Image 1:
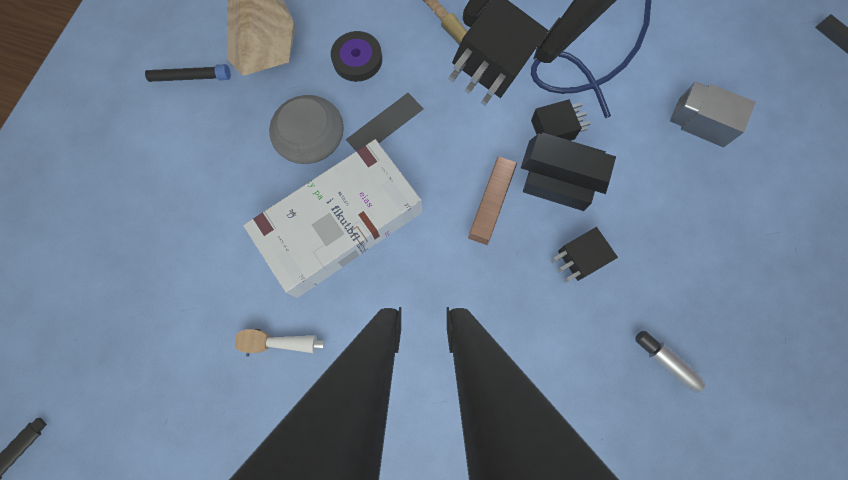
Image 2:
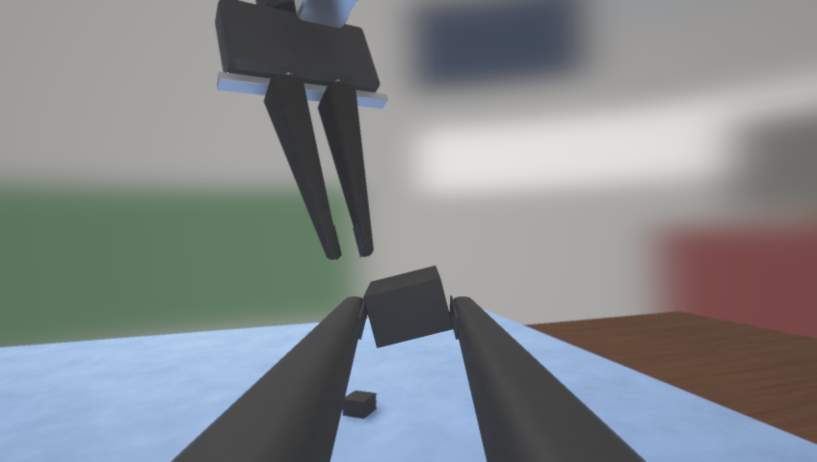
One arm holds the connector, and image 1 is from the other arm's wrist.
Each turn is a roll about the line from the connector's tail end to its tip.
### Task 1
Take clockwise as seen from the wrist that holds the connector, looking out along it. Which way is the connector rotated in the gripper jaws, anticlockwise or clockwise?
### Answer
Anticlockwise
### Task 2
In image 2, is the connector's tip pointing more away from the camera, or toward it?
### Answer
Away
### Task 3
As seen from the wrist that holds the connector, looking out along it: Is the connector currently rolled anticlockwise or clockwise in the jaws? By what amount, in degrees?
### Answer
14.3° anticlockwise
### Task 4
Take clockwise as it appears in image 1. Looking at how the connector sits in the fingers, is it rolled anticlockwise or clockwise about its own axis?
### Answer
Clockwise
